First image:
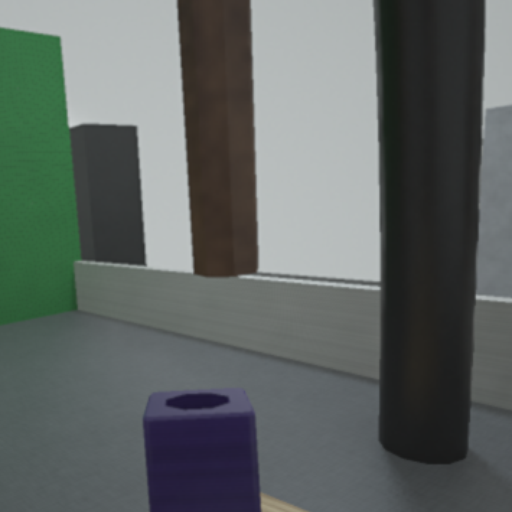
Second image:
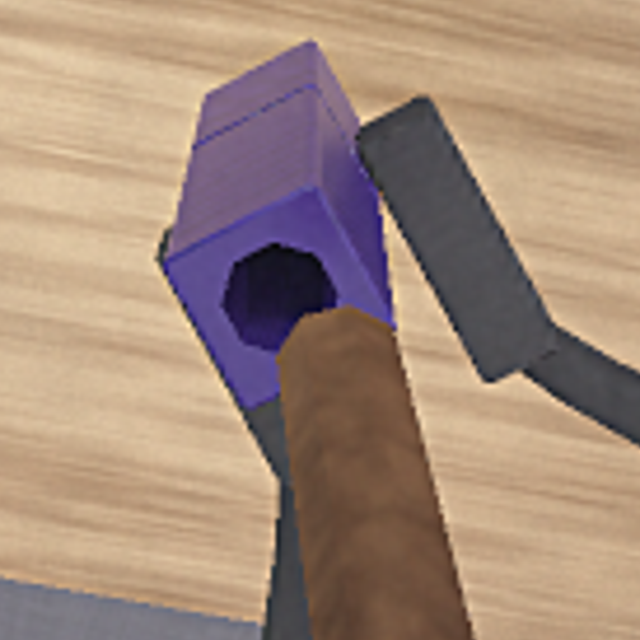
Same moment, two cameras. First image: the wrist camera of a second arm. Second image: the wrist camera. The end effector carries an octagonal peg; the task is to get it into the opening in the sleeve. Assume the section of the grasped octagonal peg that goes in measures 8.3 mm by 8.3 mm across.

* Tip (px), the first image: (226, 271)
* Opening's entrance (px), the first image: (197, 400)
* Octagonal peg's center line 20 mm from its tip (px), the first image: (219, 113)
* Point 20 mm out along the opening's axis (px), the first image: (187, 254)
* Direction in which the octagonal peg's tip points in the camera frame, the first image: [0.08, 0.97, 0.24]
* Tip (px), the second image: (340, 362)
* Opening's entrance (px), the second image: (279, 299)
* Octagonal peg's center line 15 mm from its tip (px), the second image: (368, 503)
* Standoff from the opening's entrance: 17 mm
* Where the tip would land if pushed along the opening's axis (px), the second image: (336, 270)
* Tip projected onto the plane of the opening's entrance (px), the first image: (234, 399)
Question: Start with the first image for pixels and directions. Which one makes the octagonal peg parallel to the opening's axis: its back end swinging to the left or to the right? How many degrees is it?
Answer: Left, 1°
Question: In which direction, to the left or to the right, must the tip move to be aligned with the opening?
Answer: Left
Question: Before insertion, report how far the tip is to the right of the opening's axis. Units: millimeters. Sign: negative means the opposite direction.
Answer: 5
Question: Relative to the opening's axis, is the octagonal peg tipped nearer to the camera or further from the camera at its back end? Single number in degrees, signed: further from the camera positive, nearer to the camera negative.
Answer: -10
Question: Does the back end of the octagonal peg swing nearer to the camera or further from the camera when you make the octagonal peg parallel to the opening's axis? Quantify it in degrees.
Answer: Further, 10°
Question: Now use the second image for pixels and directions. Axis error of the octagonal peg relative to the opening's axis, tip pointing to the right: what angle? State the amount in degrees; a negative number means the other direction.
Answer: -5
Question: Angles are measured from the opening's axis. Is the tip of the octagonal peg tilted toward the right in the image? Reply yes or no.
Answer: no
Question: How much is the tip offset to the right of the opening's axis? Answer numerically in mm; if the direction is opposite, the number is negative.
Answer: 4
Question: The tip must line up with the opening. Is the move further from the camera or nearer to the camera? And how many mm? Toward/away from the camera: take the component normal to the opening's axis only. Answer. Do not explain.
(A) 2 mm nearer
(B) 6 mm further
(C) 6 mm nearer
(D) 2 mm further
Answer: D
